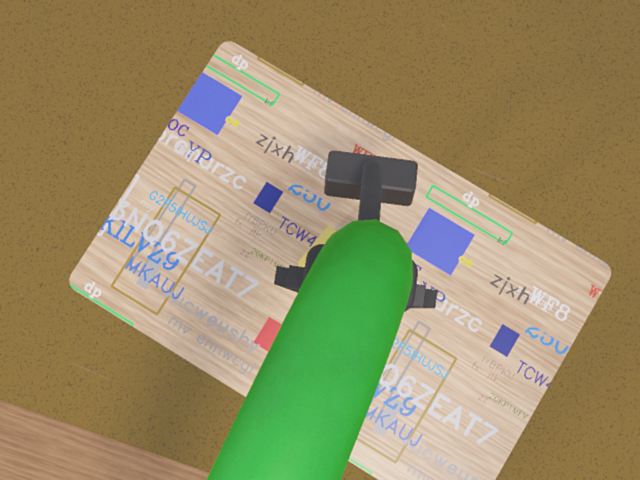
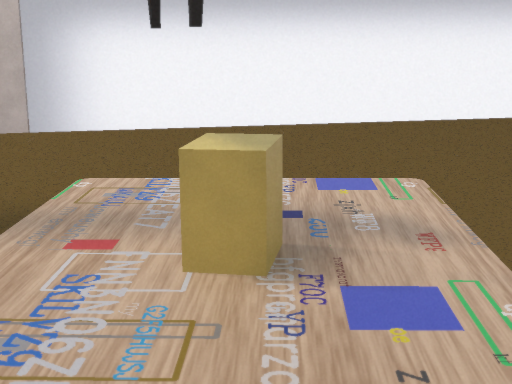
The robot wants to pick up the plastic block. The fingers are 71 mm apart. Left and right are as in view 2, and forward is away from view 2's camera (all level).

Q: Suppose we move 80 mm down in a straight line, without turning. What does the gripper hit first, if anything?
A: Nothing
